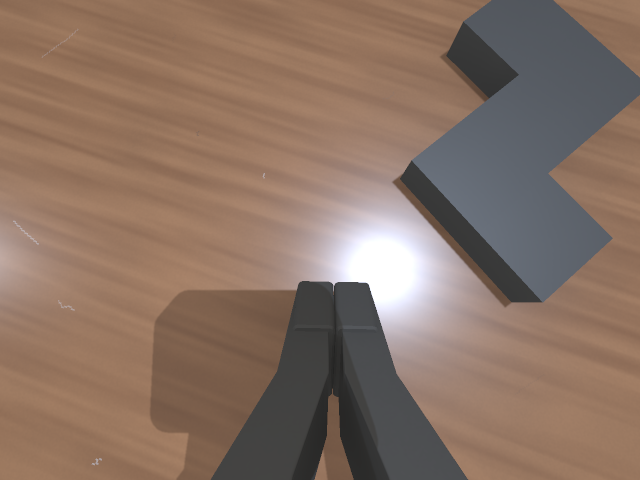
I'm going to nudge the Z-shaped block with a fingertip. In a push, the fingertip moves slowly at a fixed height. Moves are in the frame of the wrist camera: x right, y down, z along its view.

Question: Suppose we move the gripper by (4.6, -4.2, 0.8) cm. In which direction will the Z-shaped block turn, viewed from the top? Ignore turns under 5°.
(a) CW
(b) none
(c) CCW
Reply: b

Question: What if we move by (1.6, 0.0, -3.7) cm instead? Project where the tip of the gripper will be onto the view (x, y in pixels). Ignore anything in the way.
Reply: (425, 360)

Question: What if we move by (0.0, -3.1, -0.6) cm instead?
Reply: (333, 207)
